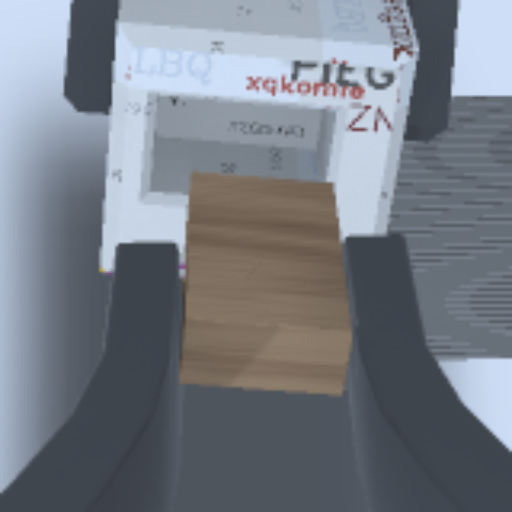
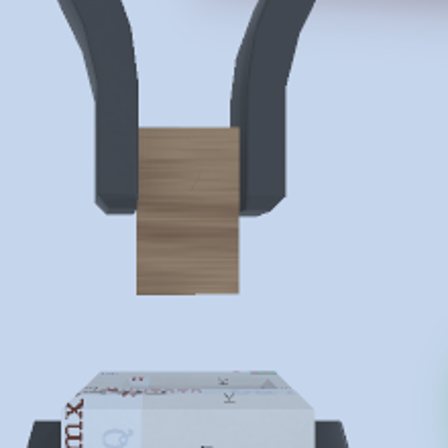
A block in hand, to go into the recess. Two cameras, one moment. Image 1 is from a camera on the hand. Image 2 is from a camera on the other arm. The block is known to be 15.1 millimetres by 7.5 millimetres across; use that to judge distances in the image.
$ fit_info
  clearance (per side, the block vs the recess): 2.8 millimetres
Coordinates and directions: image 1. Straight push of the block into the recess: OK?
Yes. It's lined up and straight, so slide it straight in.
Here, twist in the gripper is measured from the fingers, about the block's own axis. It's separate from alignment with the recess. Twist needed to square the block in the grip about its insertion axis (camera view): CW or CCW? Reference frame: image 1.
CCW
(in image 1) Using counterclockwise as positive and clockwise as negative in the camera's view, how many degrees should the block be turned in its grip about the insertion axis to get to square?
+8°
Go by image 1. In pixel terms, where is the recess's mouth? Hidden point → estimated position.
(241,156)
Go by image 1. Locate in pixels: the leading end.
(258,206)
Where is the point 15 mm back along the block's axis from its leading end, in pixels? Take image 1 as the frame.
(262,292)
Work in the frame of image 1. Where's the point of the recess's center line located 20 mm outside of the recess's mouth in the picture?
(243,257)
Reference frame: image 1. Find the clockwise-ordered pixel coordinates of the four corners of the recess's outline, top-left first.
(156,99), (337,115), (323,211), (148,196)
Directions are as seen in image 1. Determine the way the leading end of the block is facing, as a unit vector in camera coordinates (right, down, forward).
[0.00, -0.43, 0.90]
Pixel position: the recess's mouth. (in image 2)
(197,383)
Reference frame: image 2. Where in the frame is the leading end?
(188,294)
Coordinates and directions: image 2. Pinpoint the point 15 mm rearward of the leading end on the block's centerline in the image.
(187,195)
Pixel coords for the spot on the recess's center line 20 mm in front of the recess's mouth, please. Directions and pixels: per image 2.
(197,253)
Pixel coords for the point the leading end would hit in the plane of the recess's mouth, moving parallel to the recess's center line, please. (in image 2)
(188,384)
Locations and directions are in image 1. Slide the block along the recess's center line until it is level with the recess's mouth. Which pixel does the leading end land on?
(256,141)
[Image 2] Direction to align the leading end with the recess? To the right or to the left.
Right
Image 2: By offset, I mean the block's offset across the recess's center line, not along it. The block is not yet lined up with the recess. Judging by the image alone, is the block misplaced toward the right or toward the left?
Toward the left
